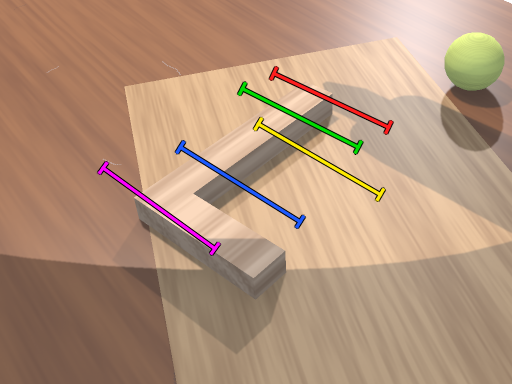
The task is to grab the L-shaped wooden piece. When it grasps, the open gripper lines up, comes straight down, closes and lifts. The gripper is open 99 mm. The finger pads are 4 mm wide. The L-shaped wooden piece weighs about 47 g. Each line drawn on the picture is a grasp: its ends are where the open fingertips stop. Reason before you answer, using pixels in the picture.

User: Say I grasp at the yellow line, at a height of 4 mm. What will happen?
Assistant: Open fingertips: (258, 123) and (380, 194)
Way in: clear.
The fingers overlap it by 12 mm from their tips.
Width at the pads: 24 mm
Once gripped, the pads press on it about 15° from head-on.
Weight: about 47 g
Center of mass: (236, 177), 50 mm horizontally from the middle of where it's gripped
The pads can hold that.
Answer: It's held firmly, and lifts cleanly.
